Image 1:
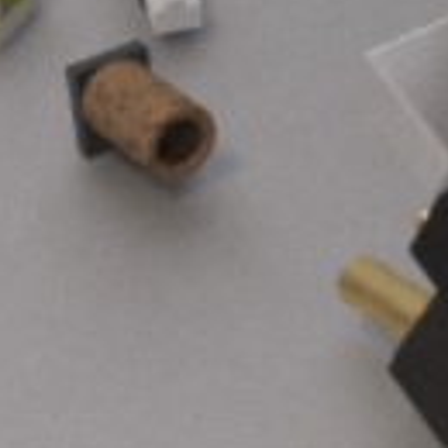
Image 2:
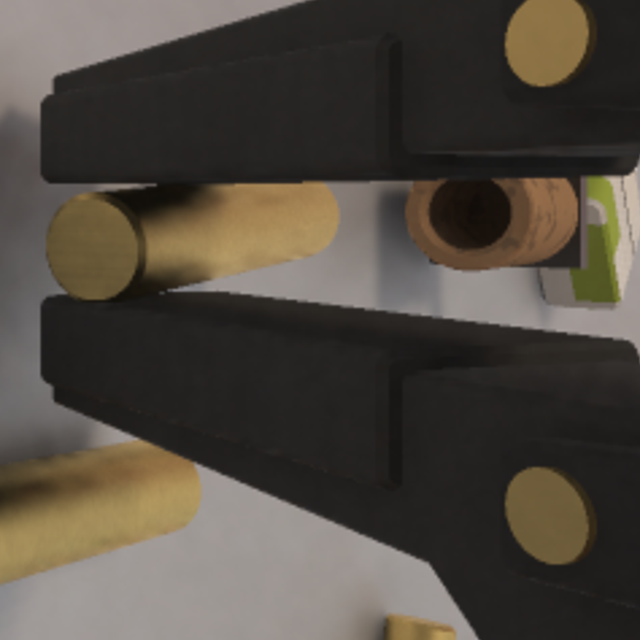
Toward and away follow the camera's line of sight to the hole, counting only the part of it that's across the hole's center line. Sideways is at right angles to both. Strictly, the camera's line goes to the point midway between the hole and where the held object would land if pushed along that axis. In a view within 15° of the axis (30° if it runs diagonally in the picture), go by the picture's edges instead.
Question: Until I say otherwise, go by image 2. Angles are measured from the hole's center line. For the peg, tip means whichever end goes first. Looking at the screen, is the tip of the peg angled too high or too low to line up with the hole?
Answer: Too high

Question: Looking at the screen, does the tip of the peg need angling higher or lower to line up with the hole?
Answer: Lower

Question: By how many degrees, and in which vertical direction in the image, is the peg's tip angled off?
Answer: 3° up

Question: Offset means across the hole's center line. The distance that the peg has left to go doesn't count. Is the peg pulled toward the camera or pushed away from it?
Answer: pushed
